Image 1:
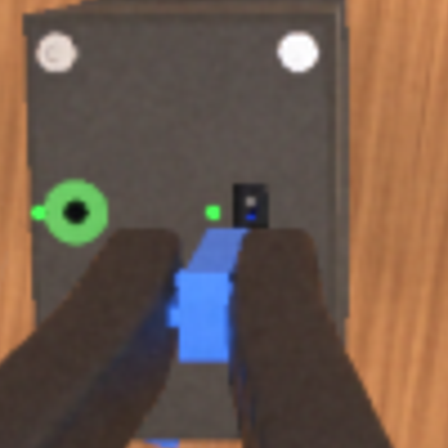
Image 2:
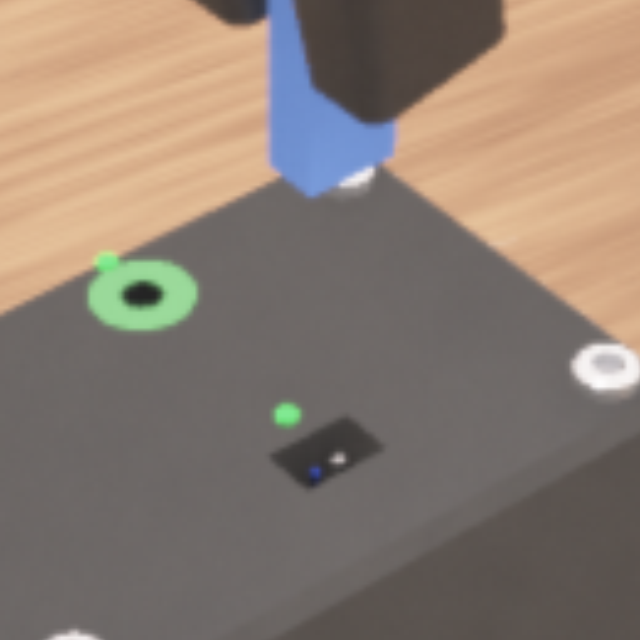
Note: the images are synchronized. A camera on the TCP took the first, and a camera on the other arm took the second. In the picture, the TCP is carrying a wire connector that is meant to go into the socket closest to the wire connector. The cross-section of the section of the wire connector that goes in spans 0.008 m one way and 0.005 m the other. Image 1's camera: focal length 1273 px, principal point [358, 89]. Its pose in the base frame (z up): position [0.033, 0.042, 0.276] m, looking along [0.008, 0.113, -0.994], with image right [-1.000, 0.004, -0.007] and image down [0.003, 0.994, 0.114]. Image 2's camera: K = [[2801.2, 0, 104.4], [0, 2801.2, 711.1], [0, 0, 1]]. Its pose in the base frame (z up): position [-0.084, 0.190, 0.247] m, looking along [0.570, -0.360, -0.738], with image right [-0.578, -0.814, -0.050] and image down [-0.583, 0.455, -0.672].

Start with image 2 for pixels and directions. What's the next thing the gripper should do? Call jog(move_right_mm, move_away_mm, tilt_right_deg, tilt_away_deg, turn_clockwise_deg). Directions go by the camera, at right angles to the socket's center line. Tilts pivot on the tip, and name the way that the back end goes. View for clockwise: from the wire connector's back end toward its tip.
jog(-0.1, -0.1, 0, 0, 0)
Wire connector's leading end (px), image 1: [229, 259]
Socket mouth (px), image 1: [250, 211]
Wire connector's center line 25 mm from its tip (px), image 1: [204, 316]
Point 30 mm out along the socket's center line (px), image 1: [228, 261]
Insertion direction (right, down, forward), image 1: [0.01, -0.11, 0.99]
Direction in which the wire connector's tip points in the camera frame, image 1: [0.00, -0.11, 0.99]
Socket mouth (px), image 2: [327, 452]
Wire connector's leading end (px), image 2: [331, 164]
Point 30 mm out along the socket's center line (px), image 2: [330, 155]
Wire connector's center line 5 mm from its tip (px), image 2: [332, 108]
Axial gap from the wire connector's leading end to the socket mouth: 29.1 mm
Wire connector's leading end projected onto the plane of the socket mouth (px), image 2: [328, 451]
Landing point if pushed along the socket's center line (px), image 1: [250, 211]
